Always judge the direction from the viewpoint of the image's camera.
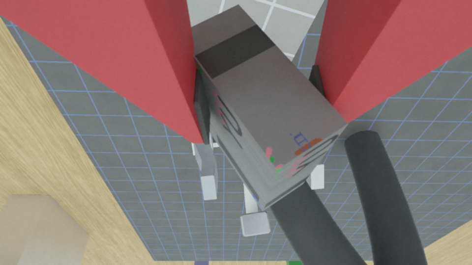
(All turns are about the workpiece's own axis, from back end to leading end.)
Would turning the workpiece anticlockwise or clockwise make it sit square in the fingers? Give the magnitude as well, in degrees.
31° clockwise
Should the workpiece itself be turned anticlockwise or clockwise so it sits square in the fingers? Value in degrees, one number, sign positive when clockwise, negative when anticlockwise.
31
